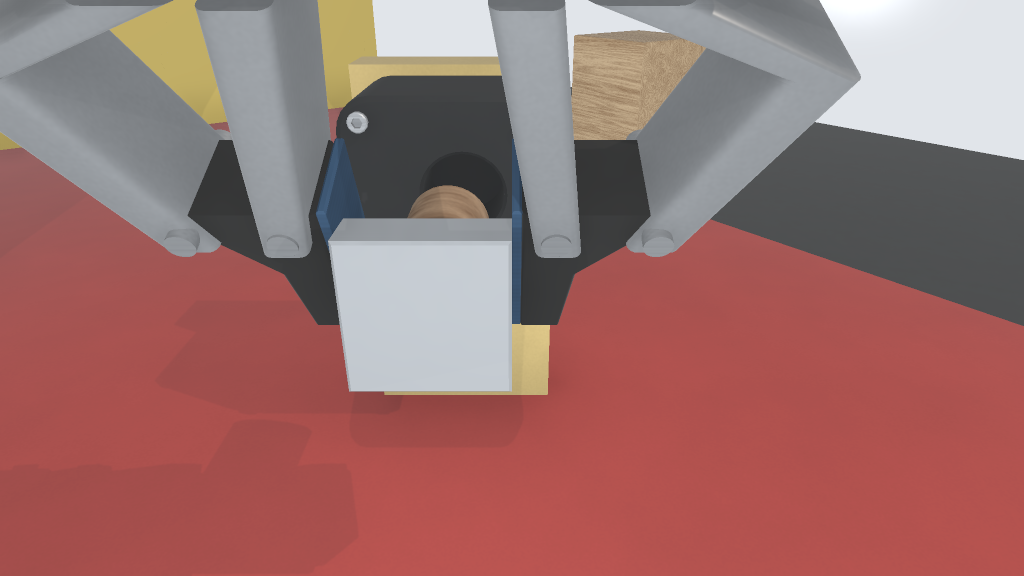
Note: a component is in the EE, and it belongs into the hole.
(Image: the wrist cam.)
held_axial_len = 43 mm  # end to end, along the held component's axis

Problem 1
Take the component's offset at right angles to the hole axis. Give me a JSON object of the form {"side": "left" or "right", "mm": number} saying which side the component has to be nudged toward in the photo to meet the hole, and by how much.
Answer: {"side": "right", "mm": 2}
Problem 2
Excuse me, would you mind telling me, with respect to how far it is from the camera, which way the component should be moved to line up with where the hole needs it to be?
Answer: Nearer the camera
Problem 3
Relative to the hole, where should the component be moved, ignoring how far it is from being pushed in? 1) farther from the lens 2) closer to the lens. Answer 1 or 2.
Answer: 2
